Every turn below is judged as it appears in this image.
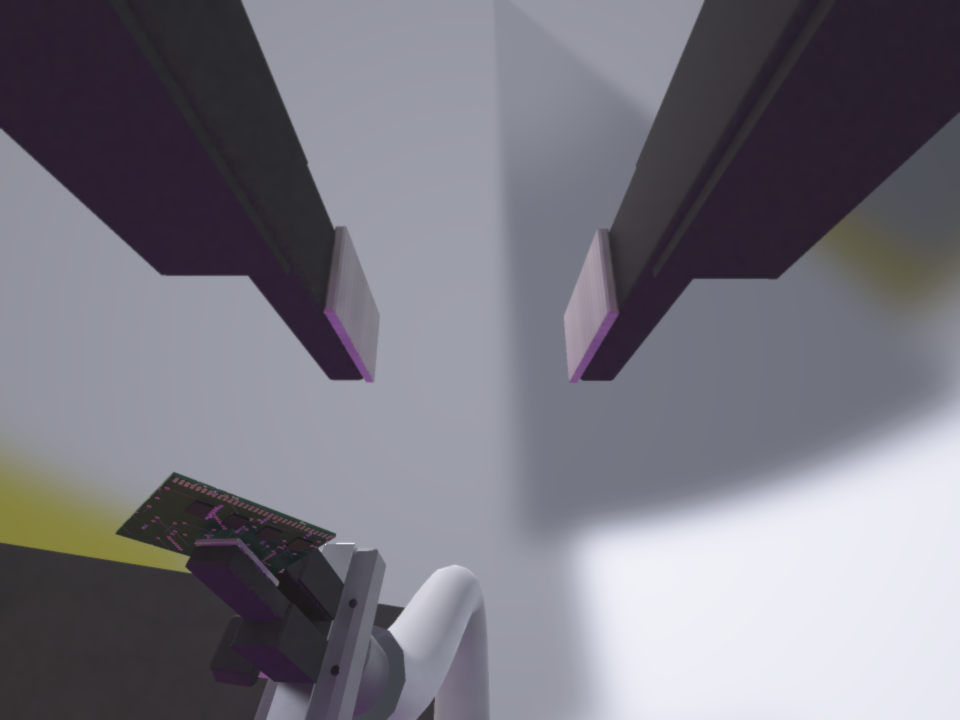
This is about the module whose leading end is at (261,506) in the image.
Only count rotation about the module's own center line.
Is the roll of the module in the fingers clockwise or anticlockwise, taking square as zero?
Anticlockwise
